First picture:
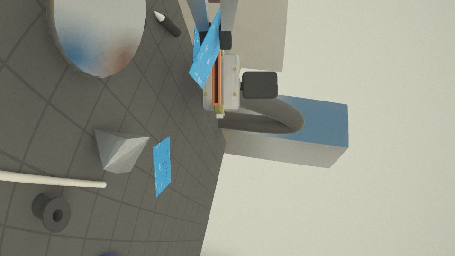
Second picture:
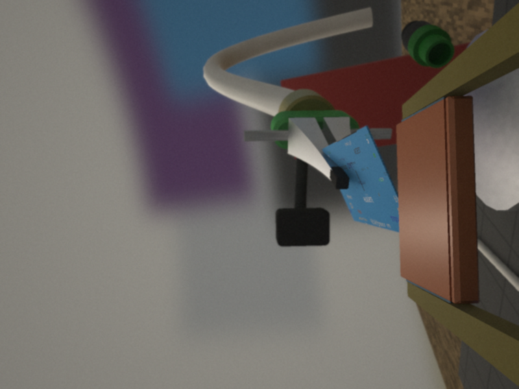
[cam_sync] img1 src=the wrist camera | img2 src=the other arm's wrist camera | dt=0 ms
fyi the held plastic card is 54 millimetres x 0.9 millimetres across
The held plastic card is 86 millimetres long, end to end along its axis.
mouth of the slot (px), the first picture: (216, 72)
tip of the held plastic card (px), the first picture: (214, 60)
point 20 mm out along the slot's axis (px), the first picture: (214, 69)
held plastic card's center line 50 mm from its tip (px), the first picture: (213, 44)
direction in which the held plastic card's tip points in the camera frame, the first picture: [-0.03, -0.08, 1.00]
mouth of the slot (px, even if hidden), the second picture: (407, 200)
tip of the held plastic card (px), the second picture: (391, 181)
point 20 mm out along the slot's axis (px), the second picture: (388, 200)
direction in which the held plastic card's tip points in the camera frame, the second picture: [0.05, 0.01, -1.00]
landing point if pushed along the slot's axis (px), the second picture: (407, 178)
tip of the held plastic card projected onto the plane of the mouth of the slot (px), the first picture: (215, 63)

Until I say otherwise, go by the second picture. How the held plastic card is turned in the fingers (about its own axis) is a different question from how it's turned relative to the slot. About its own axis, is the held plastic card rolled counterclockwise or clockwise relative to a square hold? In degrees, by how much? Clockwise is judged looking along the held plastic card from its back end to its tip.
clockwise, 24°

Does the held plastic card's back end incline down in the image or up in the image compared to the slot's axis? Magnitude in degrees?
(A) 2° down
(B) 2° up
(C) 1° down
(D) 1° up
B

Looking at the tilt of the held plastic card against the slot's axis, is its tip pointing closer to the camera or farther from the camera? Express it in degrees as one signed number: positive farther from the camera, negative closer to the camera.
2

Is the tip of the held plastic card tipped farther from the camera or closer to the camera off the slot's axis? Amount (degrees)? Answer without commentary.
farther, 2°

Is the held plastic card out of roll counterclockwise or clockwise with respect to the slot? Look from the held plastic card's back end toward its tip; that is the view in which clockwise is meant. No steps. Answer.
clockwise

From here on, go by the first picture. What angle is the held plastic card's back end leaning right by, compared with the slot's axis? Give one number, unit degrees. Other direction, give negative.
2

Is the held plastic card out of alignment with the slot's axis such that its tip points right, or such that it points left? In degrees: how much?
left, 2°
